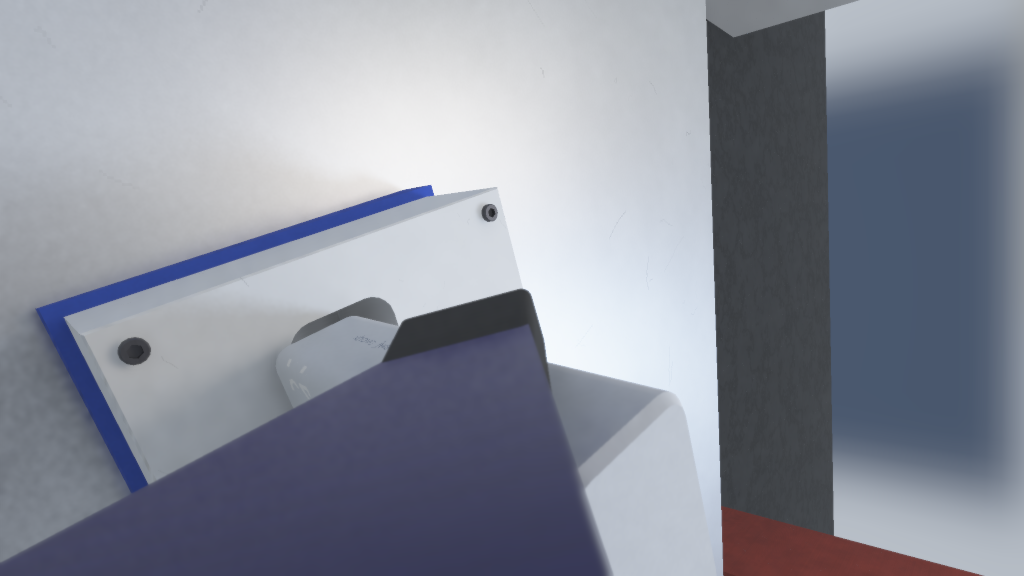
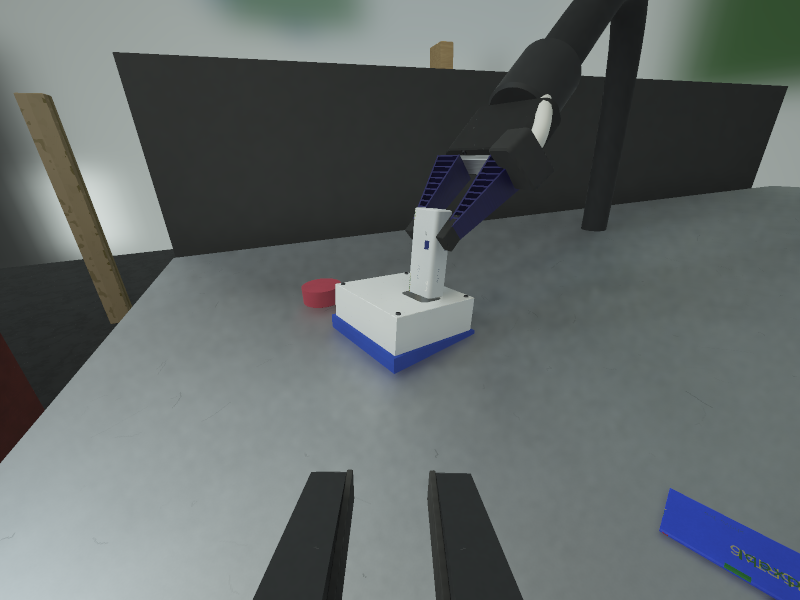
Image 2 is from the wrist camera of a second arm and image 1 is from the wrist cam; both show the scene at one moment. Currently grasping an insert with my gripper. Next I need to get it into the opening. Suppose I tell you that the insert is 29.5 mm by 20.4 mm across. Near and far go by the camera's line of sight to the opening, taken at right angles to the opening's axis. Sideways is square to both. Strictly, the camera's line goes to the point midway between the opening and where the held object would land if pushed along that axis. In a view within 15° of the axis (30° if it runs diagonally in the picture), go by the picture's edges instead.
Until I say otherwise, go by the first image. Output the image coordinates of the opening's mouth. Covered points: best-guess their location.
[362, 381]
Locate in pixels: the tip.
[342, 393]
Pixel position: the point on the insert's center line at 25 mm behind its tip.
[401, 422]
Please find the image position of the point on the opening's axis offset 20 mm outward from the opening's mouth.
[412, 399]
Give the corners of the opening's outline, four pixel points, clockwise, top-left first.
[281, 334], [386, 288], [429, 419], [338, 478]
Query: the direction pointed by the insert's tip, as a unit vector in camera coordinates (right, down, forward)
[-0.65, -0.07, 0.75]
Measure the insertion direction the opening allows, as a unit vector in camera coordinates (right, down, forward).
[-0.67, -0.04, 0.74]
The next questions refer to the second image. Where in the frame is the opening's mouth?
[420, 295]
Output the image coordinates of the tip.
[425, 294]
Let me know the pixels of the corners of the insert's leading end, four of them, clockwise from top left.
[408, 291], [422, 289], [442, 296], [428, 299]
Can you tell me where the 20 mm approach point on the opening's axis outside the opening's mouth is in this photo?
[422, 274]
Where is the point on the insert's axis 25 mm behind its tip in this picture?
[427, 268]
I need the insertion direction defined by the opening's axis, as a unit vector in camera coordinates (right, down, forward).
[-0.05, 0.94, 0.33]
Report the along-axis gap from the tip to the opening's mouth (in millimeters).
0.6
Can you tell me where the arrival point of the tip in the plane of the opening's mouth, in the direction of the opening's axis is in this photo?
[425, 294]
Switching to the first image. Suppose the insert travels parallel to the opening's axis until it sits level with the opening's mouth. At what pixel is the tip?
[340, 392]
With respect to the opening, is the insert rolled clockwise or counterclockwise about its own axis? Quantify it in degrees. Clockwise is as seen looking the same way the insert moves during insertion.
2° counterclockwise
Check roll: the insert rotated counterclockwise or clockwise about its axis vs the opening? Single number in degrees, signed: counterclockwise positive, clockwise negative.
+2
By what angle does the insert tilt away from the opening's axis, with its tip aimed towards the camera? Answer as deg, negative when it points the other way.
-1
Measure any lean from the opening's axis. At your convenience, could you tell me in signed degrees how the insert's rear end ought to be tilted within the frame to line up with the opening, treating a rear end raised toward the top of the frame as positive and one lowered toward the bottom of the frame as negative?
+2°
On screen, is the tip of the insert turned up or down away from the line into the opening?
up
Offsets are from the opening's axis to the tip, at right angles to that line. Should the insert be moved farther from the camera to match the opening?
Yes
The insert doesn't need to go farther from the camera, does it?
Yes, it does.
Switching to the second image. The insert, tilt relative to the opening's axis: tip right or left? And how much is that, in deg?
1° left
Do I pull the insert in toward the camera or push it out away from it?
Pull it in toward the camera, 3.5 mm.
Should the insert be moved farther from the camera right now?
No
